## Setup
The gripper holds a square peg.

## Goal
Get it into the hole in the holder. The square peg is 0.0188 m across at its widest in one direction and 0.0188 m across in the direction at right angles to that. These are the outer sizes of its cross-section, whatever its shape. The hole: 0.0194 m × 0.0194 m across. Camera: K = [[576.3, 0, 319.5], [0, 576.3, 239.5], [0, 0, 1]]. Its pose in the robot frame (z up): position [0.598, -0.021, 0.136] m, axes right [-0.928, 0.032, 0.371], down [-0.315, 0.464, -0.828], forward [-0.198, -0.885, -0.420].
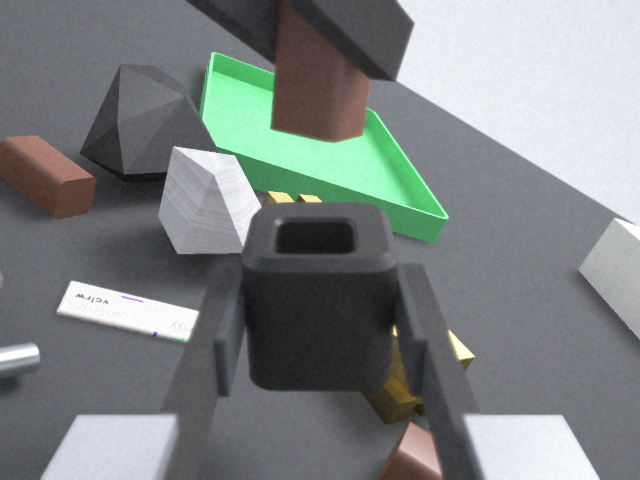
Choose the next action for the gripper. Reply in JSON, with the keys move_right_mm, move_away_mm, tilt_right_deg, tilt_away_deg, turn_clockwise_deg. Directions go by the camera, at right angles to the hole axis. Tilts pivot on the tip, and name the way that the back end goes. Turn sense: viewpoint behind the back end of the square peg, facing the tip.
{"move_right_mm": -0.7, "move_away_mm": -13.0, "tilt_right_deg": -6, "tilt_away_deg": -5, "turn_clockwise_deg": -30}

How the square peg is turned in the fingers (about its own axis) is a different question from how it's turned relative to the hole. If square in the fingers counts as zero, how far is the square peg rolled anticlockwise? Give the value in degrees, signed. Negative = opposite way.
8.3

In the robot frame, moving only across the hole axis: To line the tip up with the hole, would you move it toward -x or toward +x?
+x

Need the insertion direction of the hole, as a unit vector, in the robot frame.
[-0.37, 0.03, -0.93]

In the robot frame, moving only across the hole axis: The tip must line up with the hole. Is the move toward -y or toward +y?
+y

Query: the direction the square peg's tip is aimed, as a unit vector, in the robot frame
[-0.26, 0.11, -0.96]

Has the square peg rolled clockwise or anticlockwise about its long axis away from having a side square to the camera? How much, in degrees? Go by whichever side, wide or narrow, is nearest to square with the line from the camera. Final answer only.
clockwise, 28.7°

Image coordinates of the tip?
(317, 131)

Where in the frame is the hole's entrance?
(314, 234)

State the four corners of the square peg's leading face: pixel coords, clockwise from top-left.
(264, 128), (304, 121), (367, 134), (332, 144)

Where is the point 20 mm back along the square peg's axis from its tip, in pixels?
(326, 47)

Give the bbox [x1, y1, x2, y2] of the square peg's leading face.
[264, 121, 367, 144]

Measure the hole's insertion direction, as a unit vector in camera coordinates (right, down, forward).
[0.00, 0.90, 0.44]

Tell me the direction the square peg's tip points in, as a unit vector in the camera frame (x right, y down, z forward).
[-0.11, 0.93, 0.36]

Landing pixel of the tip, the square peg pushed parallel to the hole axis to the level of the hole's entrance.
(317, 213)

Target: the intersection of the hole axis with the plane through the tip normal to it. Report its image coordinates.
(314, 147)
